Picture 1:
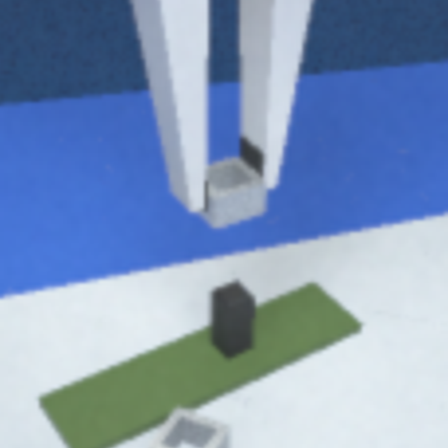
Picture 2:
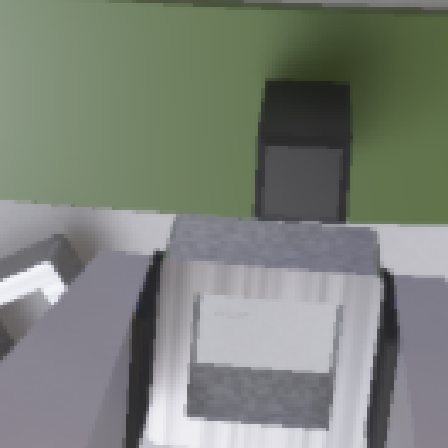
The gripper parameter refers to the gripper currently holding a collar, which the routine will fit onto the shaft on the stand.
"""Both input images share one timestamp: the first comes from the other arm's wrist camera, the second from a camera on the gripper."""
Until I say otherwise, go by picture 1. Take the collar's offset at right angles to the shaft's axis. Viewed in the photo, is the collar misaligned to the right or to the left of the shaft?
Left

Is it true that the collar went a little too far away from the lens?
No

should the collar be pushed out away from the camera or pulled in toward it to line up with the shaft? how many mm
pushed out away from the camera, 1.6 mm

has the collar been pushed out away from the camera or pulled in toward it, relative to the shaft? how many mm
pulled in toward the camera, 1.6 mm

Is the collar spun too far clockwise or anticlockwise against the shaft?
clockwise

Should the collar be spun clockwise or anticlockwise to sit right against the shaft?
anticlockwise
